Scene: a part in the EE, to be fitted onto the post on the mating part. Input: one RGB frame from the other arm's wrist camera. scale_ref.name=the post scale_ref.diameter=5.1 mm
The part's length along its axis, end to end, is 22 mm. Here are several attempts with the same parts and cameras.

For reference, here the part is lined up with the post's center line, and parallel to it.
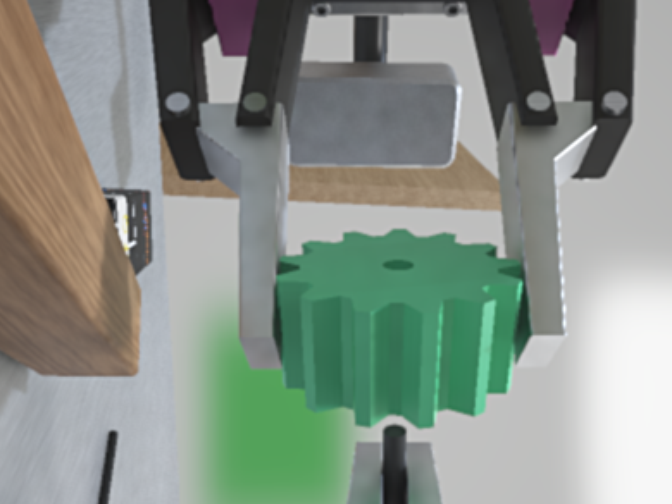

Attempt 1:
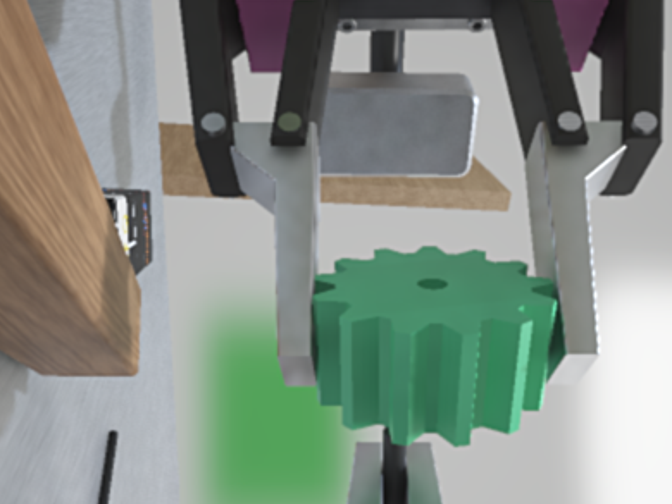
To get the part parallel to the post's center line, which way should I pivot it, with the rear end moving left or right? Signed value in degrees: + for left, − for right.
0
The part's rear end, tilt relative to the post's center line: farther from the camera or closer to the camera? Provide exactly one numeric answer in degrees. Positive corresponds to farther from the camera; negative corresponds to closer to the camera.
0
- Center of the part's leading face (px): [427, 384]

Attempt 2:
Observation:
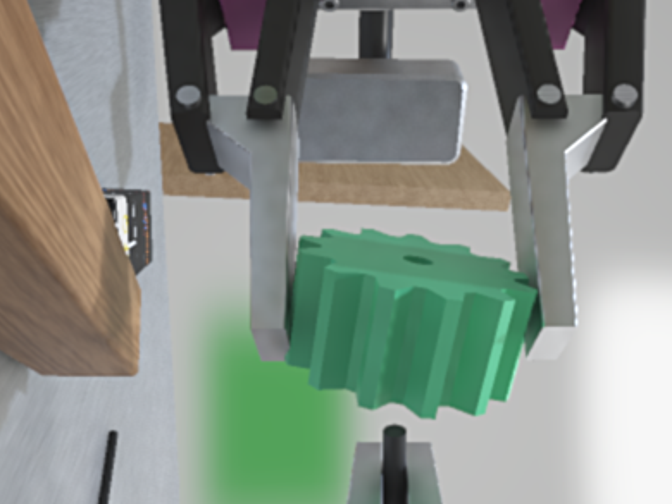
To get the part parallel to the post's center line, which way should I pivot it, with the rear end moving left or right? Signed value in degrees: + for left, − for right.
9
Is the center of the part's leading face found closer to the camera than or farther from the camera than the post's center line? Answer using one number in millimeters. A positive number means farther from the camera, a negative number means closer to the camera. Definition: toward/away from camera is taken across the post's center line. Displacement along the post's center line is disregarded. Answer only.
0.2
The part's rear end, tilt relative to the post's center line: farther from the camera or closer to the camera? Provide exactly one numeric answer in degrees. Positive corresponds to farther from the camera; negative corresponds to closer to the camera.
5
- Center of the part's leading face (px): [397, 365]

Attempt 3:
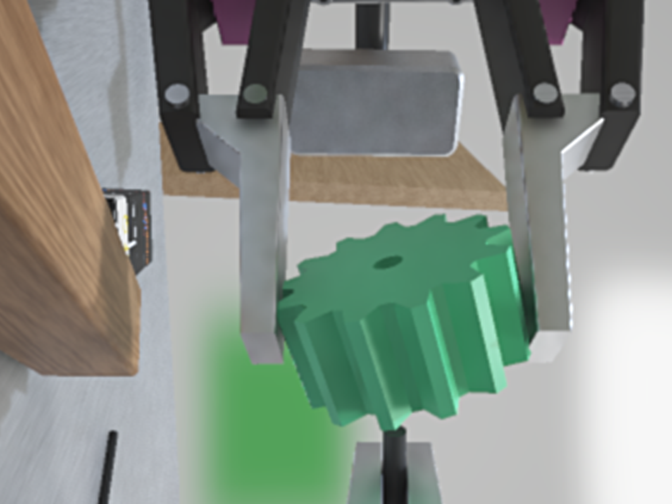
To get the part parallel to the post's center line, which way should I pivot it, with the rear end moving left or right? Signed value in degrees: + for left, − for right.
-16
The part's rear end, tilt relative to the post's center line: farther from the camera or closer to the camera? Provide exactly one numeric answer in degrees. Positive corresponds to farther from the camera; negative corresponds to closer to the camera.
-2
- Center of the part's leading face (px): [416, 361]

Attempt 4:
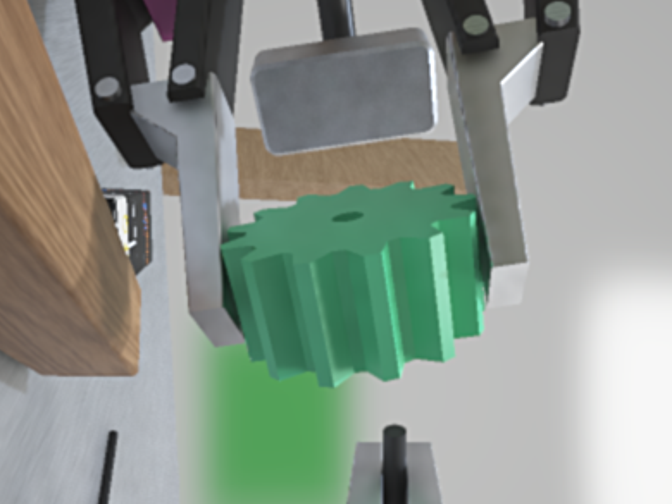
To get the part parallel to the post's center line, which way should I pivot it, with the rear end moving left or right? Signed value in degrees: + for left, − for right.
-9
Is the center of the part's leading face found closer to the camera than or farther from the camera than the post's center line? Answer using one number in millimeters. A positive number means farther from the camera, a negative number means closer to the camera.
-1.8
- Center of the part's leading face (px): [366, 327]

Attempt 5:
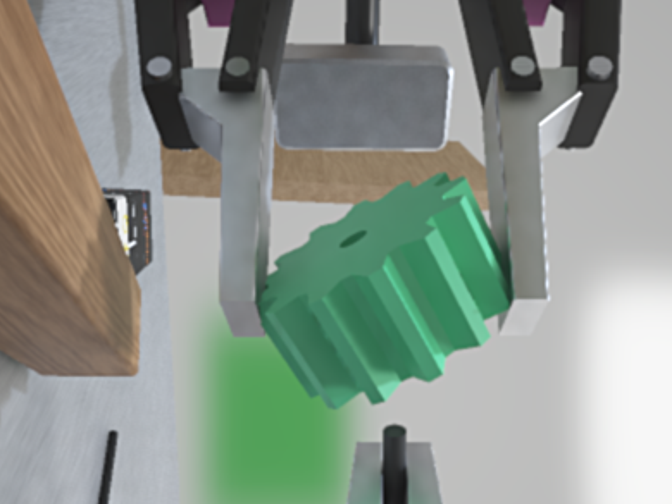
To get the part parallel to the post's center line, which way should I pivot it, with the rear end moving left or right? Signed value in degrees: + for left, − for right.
-28
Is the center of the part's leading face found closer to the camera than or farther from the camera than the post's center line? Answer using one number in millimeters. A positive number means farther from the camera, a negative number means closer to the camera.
1.5
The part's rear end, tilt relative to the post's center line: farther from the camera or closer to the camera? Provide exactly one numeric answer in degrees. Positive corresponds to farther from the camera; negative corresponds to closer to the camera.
-2
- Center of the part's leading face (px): [406, 332]
